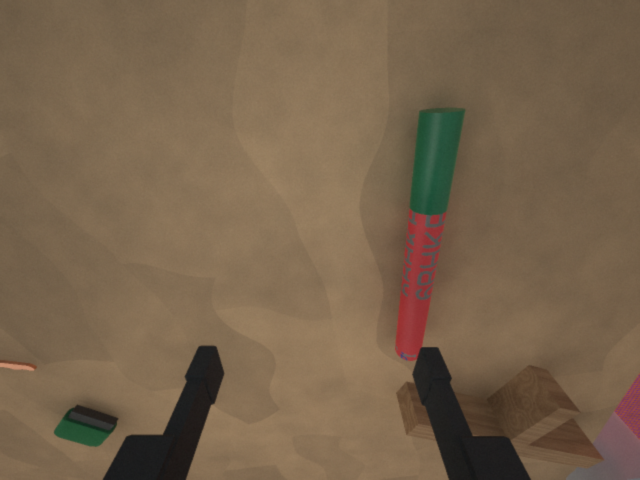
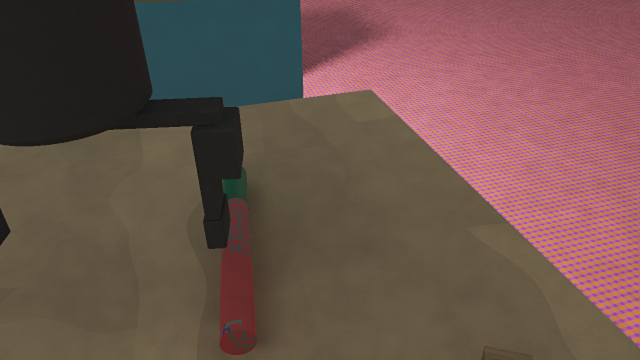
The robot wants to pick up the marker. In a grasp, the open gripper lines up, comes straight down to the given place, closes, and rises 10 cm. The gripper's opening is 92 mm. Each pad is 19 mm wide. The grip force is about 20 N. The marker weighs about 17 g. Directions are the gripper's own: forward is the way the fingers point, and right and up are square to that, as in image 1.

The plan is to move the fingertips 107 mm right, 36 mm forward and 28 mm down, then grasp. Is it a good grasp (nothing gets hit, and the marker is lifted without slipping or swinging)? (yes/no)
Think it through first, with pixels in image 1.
Open fingertips: (413, 338) and (555, 338)
Their height above the table: 4 mm
Way in: a finger hits the marker at (413, 341).
Answer: no

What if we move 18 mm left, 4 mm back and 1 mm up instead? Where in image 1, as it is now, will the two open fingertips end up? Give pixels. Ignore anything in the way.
(177, 365) and (378, 366)
